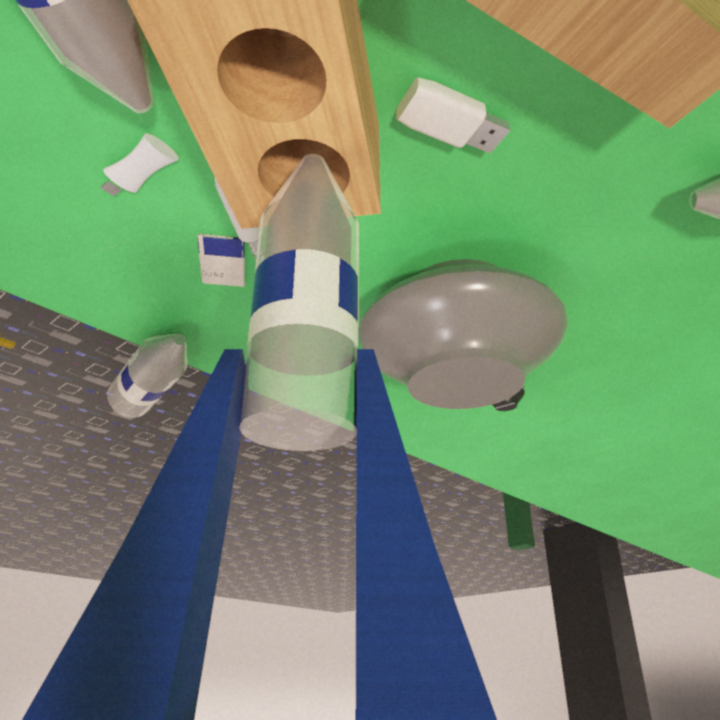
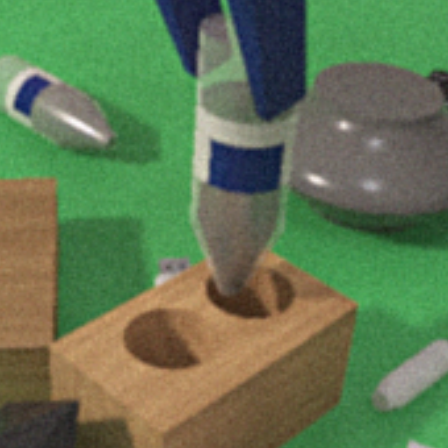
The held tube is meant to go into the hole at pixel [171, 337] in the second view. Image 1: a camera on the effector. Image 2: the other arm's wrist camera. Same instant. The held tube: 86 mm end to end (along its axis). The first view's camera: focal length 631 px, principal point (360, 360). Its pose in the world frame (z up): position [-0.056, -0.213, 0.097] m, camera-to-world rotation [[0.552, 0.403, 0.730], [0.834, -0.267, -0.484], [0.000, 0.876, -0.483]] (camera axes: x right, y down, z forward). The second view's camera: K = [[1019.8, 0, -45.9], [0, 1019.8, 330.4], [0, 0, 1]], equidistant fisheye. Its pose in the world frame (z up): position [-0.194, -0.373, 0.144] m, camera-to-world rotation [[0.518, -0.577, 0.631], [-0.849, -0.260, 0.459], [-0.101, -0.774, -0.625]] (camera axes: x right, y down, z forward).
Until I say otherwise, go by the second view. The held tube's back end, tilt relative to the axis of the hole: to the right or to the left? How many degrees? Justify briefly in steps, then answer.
Tip at (230, 290)
50 mm back along its center line: (243, 147)
If it were straight, that would be at (239, 148)
The difference has a component of 4.2 px to the right
At about 3.52 px/mm, that's 4.2 / 3.52 = 1.2 mm
Its back end leans asin(1.2 / 50) = 1° that way, so its tip points to the left
So: Right, 1°
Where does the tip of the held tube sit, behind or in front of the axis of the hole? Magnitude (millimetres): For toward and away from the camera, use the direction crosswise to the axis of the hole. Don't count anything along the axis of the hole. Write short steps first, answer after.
The second view: tip at (230, 290), hole at (171, 337)
The first view: tip at (313, 162), hole at (272, 79)
Let g be the gap along the axis, d the offset away from the second view's camera, and s the offset to the right in the second view
s ≈ 16.9 mm
In the second view it looks 15.4 mm out along the axis: 0.77 g + 0.64 d - 0.02 s = 15.4
In the first view it looks 14.5 mm across the axis (right is positive): 0.9 d - 0.44 s = 14.5
Solving: g = 0.2 mm, d = 24.4 mm
So: Behind, 24.4 mm
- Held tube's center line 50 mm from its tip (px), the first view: (305, 303)
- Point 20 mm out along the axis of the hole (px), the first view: (267, 133)
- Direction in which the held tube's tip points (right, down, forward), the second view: [0.08, 0.78, 0.62]
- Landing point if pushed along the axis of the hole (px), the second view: (230, 290)
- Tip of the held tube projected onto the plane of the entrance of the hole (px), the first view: (313, 161)
